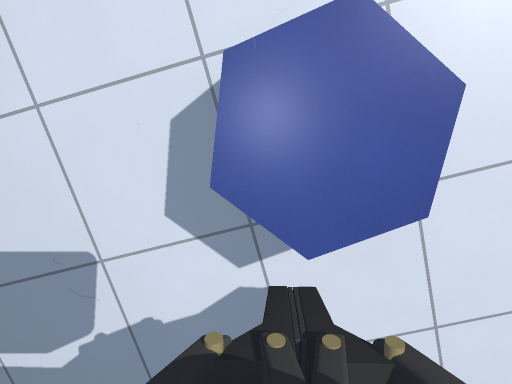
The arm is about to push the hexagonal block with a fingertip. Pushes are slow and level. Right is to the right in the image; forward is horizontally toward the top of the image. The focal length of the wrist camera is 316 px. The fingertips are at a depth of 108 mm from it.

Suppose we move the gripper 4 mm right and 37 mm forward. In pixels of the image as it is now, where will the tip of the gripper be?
(308, 203)

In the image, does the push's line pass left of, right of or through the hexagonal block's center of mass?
Through it

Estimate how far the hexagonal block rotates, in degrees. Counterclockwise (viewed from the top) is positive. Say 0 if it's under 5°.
0

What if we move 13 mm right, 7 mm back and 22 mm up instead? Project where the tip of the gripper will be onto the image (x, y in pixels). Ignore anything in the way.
(345, 377)

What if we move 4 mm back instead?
(291, 316)

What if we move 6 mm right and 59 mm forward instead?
(316, 132)

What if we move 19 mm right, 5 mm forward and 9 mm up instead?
(356, 313)
